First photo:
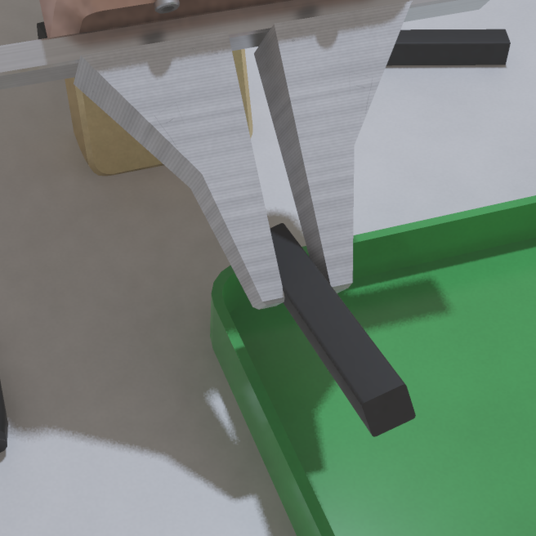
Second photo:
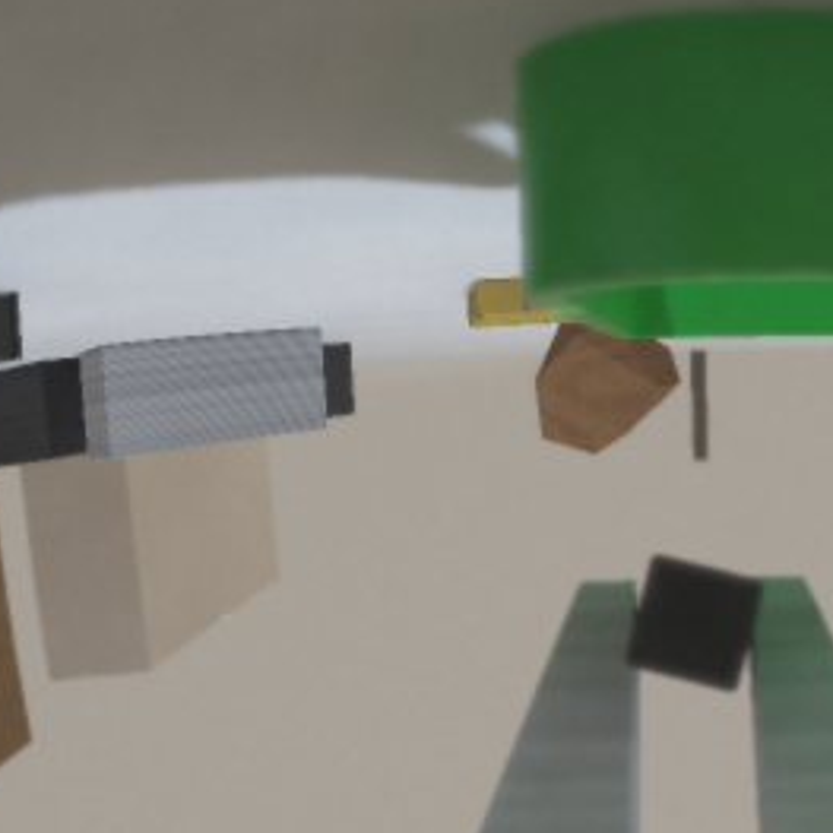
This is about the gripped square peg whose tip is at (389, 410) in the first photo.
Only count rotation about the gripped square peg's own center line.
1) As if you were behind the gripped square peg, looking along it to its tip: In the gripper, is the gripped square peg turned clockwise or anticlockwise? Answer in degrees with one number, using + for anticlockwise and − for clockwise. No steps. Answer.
-16
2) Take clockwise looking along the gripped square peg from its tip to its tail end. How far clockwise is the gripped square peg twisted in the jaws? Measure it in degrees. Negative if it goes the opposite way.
-16
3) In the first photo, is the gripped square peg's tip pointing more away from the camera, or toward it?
toward
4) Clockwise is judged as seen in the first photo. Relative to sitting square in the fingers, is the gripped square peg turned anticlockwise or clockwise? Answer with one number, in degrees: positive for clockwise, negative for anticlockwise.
-16
